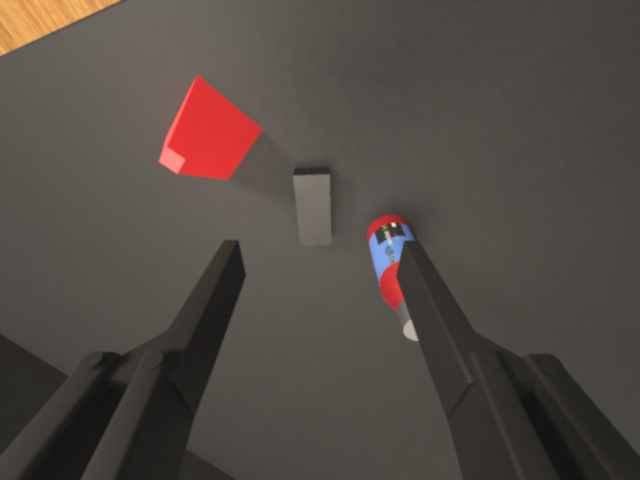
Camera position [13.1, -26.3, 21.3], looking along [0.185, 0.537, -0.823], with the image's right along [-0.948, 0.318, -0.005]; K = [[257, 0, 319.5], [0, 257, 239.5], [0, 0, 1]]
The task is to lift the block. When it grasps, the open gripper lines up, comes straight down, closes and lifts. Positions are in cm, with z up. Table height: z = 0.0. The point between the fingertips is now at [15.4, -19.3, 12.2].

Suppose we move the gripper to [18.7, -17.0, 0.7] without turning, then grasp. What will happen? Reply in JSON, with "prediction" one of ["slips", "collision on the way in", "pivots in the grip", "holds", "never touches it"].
{"prediction": "holds"}

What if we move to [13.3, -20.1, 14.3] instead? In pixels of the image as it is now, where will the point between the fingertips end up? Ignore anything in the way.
[370, 265]

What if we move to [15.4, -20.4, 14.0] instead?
[312, 268]

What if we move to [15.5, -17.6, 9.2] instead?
[329, 249]

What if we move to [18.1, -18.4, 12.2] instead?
[276, 287]
